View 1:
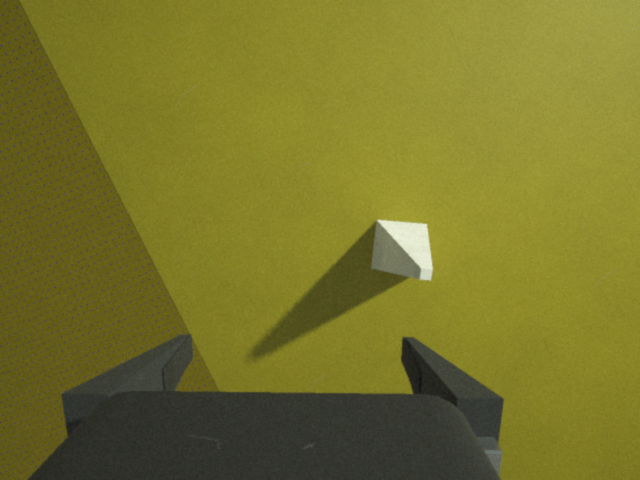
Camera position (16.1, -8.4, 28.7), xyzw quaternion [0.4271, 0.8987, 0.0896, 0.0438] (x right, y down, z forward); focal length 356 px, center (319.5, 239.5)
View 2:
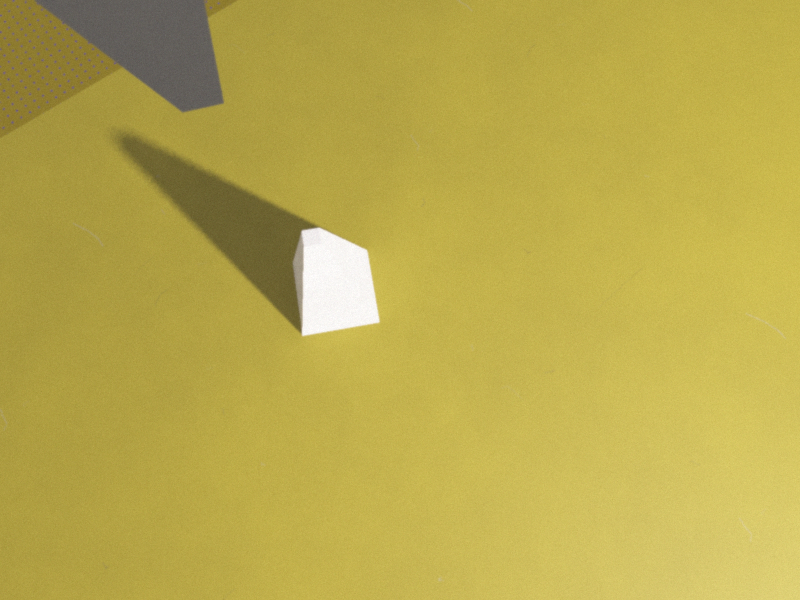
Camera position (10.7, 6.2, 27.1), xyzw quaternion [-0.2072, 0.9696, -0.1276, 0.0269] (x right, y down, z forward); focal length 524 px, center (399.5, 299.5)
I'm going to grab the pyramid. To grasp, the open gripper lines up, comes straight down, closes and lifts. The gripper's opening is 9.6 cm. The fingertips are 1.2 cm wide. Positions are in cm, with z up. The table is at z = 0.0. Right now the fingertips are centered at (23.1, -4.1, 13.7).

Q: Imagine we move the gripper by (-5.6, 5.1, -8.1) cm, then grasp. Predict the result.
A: It's held firmly, and lifts cleanly.

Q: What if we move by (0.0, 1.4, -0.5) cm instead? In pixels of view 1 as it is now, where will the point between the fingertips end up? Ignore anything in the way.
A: (321, 360)

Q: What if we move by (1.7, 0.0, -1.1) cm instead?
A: (277, 360)

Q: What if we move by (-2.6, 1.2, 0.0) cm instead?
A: (353, 320)

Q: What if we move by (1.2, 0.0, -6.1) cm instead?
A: (291, 313)
